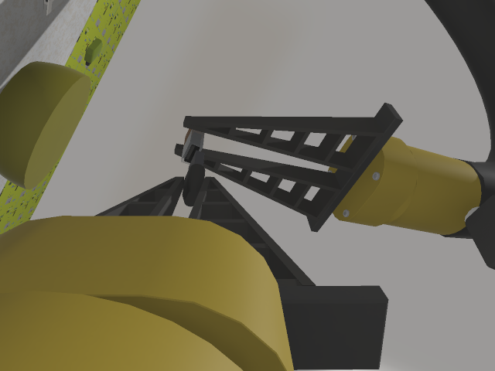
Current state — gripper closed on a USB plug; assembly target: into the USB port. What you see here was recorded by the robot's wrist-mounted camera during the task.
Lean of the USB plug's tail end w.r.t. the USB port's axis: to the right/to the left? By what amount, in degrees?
0°
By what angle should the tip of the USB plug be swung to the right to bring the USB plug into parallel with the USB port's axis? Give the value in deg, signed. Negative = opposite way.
0
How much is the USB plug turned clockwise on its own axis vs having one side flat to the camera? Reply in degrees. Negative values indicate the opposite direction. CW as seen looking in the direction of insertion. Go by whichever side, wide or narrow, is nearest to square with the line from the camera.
15
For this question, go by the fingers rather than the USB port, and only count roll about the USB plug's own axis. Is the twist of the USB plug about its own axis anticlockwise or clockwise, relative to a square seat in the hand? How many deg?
24° clockwise
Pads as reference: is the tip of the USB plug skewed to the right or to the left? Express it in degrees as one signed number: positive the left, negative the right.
1
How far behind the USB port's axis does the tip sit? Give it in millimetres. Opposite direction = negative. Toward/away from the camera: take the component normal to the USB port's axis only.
-2.6
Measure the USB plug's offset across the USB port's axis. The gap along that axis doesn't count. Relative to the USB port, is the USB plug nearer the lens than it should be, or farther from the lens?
Nearer
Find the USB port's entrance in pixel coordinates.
[191, 154]
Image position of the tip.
[196, 159]
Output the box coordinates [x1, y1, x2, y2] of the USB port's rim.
[183, 144, 200, 163]
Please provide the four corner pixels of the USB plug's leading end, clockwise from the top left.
[196, 149], [204, 152], [196, 169], [188, 167]
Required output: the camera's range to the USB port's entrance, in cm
20.6 cm
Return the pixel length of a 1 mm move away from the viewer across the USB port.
1.5
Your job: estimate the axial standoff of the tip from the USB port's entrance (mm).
7.7
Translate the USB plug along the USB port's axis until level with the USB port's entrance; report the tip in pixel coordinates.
[197, 151]
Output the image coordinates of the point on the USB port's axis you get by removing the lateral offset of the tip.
[190, 163]
